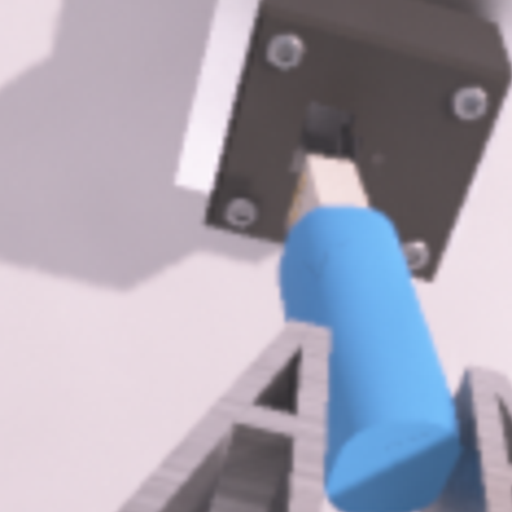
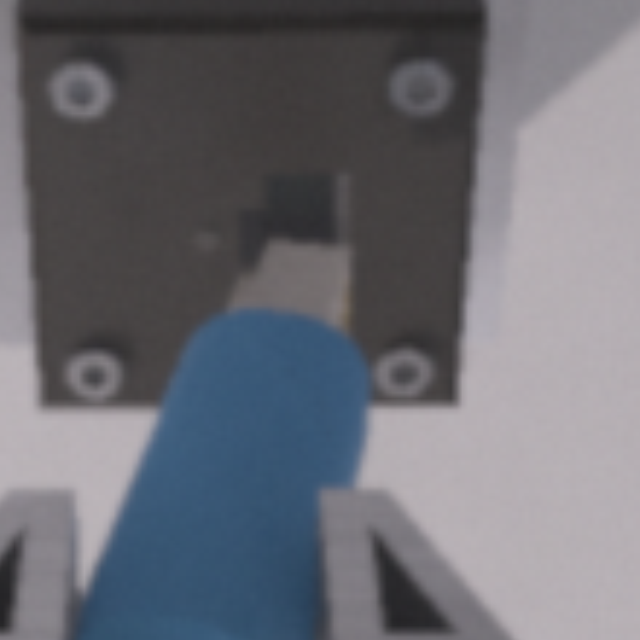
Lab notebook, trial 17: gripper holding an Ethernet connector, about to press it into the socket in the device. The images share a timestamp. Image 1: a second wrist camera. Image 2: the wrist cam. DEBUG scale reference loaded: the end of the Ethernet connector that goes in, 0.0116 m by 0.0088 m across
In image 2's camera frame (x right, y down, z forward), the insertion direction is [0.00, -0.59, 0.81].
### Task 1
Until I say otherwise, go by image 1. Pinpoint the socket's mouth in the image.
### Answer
[322, 143]
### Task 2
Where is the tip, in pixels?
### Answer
[318, 192]
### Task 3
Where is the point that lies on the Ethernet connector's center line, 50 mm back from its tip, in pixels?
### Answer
[389, 457]
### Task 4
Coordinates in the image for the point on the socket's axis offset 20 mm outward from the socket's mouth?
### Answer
[316, 208]
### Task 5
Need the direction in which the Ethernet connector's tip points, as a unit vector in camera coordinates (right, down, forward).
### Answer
[-0.19, -0.65, 0.74]
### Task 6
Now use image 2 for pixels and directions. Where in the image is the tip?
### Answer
[308, 306]
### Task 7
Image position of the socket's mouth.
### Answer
[305, 237]
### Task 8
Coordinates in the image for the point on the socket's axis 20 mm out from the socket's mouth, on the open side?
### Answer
[315, 357]
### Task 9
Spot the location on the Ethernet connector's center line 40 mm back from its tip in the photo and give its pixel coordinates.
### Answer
[210, 596]
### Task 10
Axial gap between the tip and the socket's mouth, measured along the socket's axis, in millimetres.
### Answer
14 mm
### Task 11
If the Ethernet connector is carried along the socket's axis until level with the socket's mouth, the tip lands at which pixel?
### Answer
[301, 227]
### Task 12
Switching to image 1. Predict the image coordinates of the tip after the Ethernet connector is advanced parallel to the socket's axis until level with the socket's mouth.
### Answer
[323, 149]
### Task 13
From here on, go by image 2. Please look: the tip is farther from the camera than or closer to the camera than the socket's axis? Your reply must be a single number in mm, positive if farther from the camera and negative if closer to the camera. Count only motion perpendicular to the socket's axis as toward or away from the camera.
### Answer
-1
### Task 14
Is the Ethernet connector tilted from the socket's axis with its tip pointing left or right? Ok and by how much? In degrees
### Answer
right, 12°
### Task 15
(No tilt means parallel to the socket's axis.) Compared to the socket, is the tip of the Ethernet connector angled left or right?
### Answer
Right.
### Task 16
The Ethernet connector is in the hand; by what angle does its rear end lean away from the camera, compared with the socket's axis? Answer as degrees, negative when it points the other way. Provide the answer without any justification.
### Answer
-2
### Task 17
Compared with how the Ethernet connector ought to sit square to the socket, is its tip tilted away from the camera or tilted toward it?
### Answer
Away from the camera
